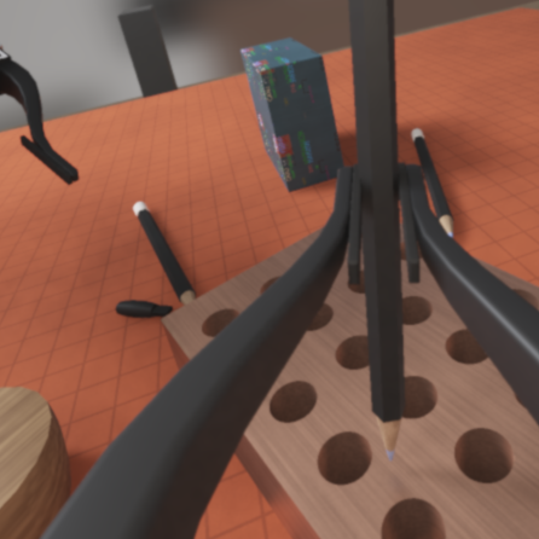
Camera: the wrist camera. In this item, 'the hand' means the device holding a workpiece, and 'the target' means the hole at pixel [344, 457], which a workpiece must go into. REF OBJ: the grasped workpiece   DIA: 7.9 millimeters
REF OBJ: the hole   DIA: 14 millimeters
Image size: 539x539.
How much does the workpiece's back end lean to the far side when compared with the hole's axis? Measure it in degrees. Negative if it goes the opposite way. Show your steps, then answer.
Lower end at (390, 459)
50 mm back along its center line: (383, 286)
If it were straight, that would be at (356, 288)
The difference has a component of 4.1 px to the near side
At about 3.09 px/mm, that's 4.1 / 3.09 = 1.3 mm
Its back end leans asin(1.3 / 50) = 1° that way, so its lower end points to the far side
Answer: -1
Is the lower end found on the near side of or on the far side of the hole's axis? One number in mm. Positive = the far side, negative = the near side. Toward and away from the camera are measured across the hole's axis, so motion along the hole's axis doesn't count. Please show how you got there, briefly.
Lower end at (390, 459), hole at (344, 457)
Gap along the axis ≈ 2.8 mm
Pushed straight in, it lands at (392, 467)
Its miss has a component of 23.7 px to the near side
Scale that way ≈ 3.84 px/mm
Offset = 23.7 / 3.84 = 6.2 mm
Answer: -6.2
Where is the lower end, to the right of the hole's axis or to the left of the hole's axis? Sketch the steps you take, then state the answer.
Lower end at (390, 459), hole at (344, 457)
Gap along the axis ≈ 2.8 mm
Pushed straight in, it lands at (392, 467)
Its miss has a component of 44.5 px right
Scale that way ≈ 4.09 px/mm
Offset = 44.5 / 4.09 = 10.9 mm
Answer: Right
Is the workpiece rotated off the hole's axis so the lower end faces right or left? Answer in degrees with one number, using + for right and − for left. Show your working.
Lower end at (390, 459)
50 mm back along its center line: (383, 286)
If it were straight, that would be at (356, 288)
The difference has a component of 26.7 px right
At about 4.77 px/mm, that's 26.7 / 4.77 = 5.6 mm
Its back end leans asin(5.6 / 50) = 6° that way, so its lower end points left
Answer: -6
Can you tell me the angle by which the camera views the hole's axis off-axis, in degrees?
39
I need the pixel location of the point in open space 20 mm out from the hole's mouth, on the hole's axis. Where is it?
(330, 396)
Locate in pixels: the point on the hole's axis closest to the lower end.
(342, 449)
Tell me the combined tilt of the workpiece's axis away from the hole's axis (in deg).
7
